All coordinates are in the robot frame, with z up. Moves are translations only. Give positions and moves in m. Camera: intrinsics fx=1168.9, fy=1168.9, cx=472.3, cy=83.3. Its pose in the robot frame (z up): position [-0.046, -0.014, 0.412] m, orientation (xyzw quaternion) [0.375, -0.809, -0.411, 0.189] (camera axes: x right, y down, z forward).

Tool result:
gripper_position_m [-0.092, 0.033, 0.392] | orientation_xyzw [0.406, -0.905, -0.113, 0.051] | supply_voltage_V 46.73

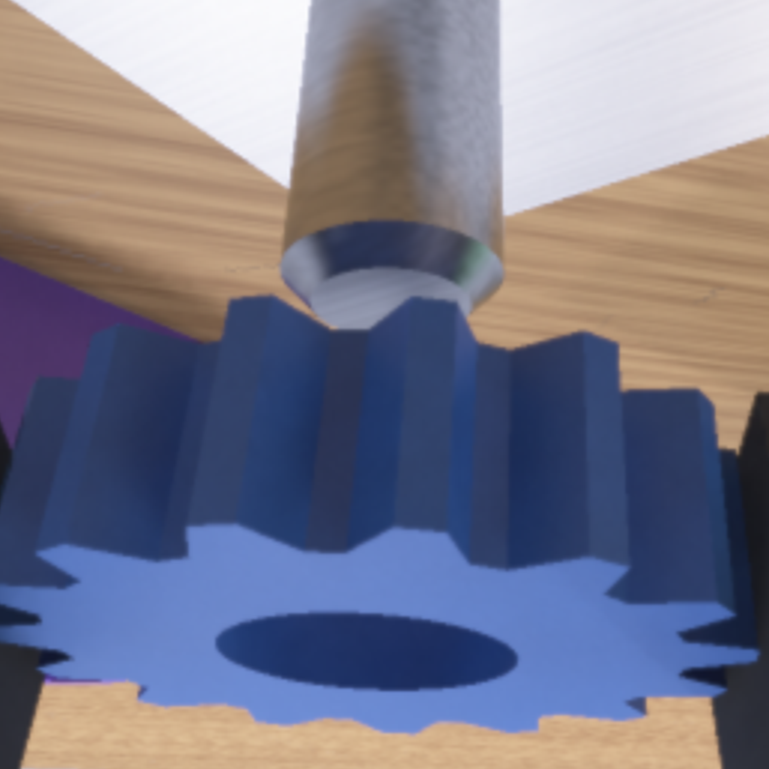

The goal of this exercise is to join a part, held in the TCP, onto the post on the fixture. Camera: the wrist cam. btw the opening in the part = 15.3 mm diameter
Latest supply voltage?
46.73 V
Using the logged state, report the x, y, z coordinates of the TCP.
[-0.092, 0.033, 0.392]
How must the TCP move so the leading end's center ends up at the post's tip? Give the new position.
[-0.092, 0.033, 0.382]
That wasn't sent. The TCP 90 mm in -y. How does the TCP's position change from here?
[0.000, -0.090, 0.000]
